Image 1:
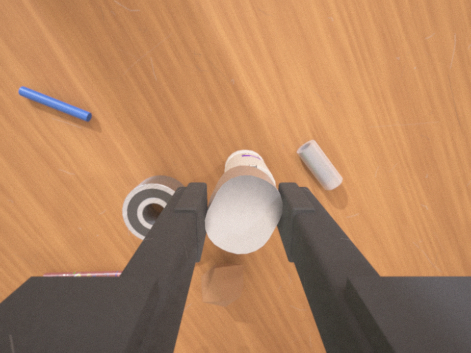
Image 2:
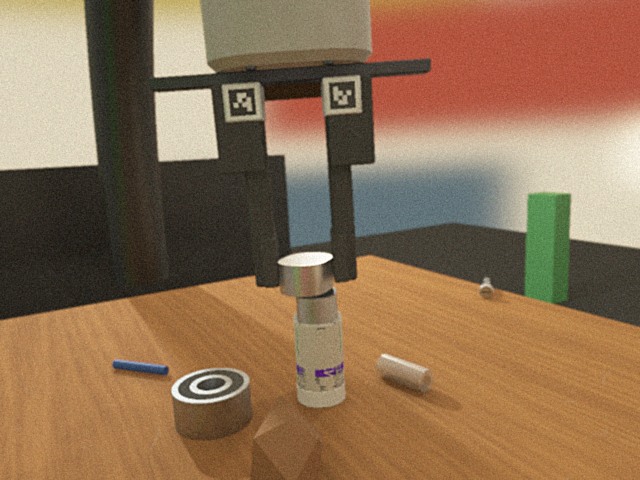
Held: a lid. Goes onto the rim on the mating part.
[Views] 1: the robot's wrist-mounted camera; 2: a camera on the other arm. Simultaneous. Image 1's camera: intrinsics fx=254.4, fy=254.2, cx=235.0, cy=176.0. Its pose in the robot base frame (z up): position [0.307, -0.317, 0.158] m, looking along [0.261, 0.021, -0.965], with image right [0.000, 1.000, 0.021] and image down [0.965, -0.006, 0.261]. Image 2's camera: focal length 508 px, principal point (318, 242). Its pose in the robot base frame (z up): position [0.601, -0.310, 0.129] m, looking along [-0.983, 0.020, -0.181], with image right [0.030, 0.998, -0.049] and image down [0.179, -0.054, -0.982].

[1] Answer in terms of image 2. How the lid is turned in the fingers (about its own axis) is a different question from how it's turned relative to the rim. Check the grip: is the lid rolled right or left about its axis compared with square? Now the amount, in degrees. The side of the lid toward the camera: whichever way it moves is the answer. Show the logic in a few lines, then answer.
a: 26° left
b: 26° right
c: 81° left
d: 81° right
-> Across its leading end, its midline runs from (286, 287) to (329, 290)
Square in the fingers, that would run from (283, 290) to (331, 287)
So it's rolled about 26° left
Answer: a

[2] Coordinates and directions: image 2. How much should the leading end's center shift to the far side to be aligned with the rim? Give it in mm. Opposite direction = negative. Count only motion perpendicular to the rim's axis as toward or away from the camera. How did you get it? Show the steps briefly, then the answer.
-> Image 2: leading end at (307, 288), rim at (316, 291)
Image 1: leading end at (241, 200), rim at (252, 206)
Let g be the gap along the axis, d the offset away from image 2's camera, and s the offset to the right in image 2
s ≈ -4.5 mm
In image 2 it looks 1.8 mm out along the axis: 0.96 g + 0.27 d = 1.8
In image 1 it looks -3.4 mm out along the axis: 0.38 g - 0.9 d + 0.21 s = -3.4
Solving: g = 1.0 mm, d = 3.1 mm
Answer: -3.1

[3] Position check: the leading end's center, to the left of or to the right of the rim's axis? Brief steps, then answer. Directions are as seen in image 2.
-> Leading end at (307, 288), rim at (316, 291)
Gap along the axis ≈ 1.0 mm
Pushed straight on, it lands at (307, 290)
Its miss has a component of 8.7 px left
Scale that way ≈ 1.93 px/mm
Offset = 8.7 / 1.93 = 4.5 mm
Answer: left

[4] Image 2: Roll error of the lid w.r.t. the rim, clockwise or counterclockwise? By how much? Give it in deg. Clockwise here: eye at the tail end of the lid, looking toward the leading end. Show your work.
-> Across its leading end, its midline runs from (286, 287) to (329, 290)
Matched to the rim, that would run from (283, 290) to (331, 287)
So it's rolled about 26° clockwise
Answer: clockwise, 26°
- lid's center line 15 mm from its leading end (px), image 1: (243, 215)
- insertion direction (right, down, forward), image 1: [-0.02, -0.26, 0.97]
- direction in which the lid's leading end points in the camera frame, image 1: [-0.02, -0.26, 0.97]
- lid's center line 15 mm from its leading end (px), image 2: (305, 260)
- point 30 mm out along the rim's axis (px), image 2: (313, 234)
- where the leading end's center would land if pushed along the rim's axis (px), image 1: (241, 199)
